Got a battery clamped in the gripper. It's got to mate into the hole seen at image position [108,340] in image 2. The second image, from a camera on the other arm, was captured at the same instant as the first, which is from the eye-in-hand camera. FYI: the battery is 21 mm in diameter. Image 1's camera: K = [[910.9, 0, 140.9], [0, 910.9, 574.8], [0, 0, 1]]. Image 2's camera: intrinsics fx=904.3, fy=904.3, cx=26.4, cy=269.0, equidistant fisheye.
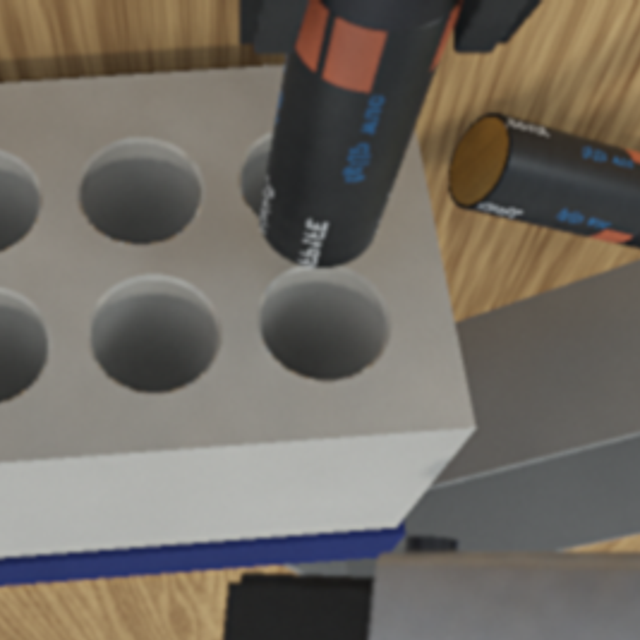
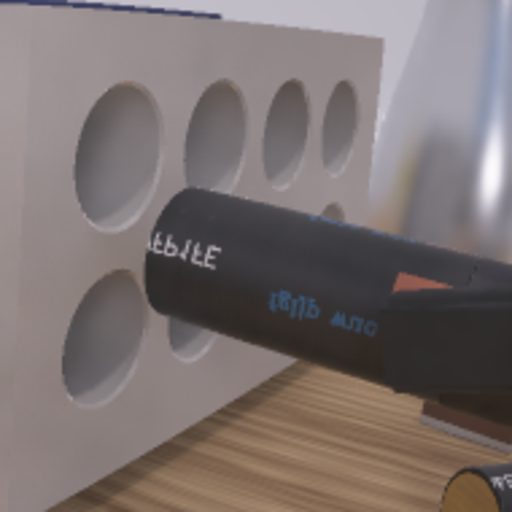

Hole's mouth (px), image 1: [301, 179]
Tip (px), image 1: [317, 219]
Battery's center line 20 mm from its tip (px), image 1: [341, 132]
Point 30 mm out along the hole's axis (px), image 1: [332, 49]
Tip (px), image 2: [179, 251]
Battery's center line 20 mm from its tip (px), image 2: [292, 282]
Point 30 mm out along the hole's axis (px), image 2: [264, 391]
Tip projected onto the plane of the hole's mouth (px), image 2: [122, 236]
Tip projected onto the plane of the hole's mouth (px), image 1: [306, 259]

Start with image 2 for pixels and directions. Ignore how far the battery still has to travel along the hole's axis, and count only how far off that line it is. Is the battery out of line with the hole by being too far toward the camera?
Yes

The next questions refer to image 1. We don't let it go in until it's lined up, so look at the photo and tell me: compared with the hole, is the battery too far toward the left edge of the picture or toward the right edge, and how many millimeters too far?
Toward the right edge, 5 mm
